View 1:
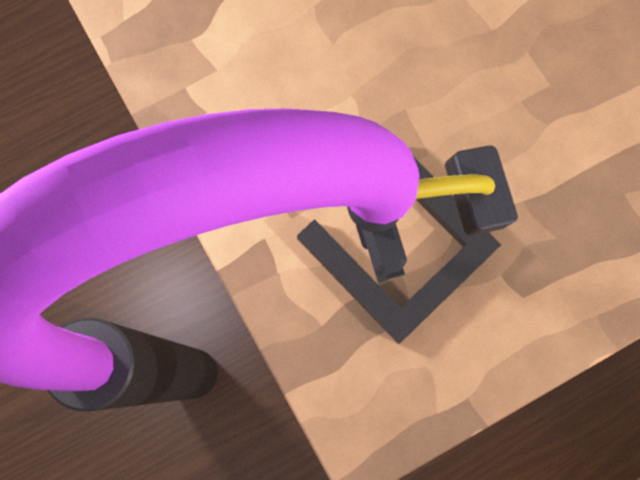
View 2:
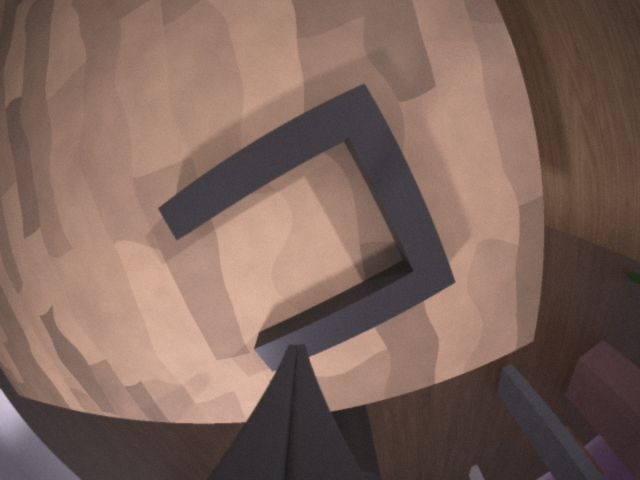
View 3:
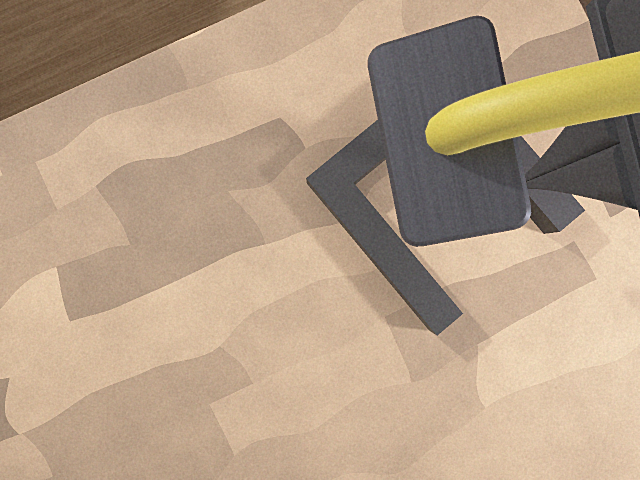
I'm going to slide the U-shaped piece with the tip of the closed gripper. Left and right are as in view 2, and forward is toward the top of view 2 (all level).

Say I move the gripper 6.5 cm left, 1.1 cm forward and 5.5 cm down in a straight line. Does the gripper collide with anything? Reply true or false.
false
